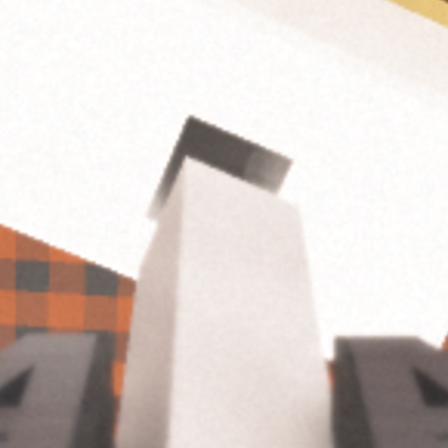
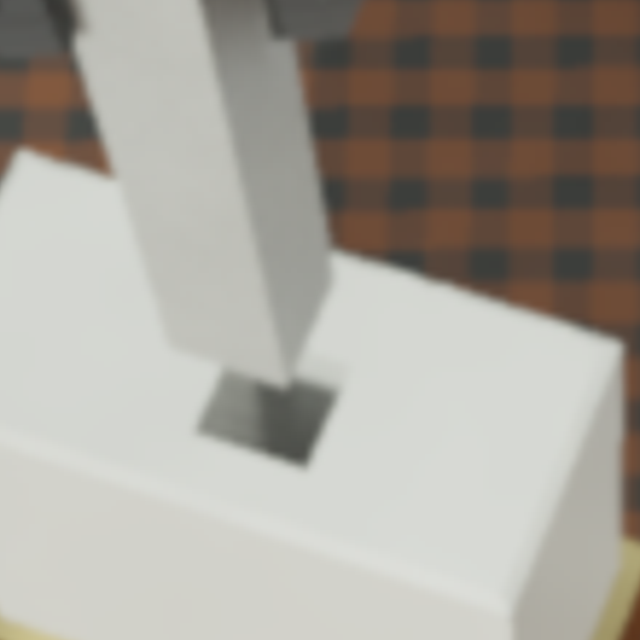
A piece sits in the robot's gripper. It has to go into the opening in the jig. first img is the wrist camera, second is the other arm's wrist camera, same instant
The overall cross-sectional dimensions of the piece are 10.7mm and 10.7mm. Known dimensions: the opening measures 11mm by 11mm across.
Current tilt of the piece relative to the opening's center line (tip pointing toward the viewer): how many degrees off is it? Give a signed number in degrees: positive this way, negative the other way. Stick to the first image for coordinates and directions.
0.1
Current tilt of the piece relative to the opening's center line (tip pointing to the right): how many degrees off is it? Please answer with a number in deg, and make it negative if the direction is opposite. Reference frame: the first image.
-0.2
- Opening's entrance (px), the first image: (218, 188)
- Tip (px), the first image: (218, 235)
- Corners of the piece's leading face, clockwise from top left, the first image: (186, 155), (300, 204), (249, 311), (138, 265)
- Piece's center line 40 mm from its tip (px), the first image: (219, 423)
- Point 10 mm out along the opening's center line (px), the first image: (218, 220)
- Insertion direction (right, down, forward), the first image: [0.00, -0.41, 0.91]
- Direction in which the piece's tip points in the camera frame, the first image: [0.00, -0.41, 0.91]
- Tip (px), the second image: (253, 316)
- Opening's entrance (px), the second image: (273, 399)
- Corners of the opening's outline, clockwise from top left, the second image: (239, 328), (353, 366), (307, 471), (192, 432)
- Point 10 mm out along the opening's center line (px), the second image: (259, 345)
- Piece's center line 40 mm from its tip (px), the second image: (185, 39)
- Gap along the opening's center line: 1.5 cm
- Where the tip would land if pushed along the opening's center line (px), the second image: (273, 398)
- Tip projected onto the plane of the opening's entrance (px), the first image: (218, 187)
